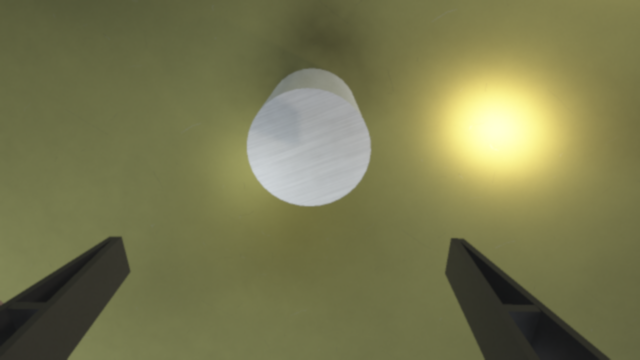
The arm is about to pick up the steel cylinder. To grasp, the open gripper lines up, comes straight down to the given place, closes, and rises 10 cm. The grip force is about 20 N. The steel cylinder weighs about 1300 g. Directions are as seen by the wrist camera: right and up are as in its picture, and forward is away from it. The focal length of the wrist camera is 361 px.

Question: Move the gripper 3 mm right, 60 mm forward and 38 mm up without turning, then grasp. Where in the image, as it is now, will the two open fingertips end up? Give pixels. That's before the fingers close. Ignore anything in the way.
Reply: (202, 145) and (408, 146)

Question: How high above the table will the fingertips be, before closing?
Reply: 61 mm

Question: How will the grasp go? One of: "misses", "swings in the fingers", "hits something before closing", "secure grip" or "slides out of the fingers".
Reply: secure grip

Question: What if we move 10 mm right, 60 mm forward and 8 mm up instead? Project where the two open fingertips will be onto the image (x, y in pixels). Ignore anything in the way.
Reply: (217, 210) and (422, 211)

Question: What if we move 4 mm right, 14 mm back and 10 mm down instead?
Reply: (111, 306) and (482, 308)
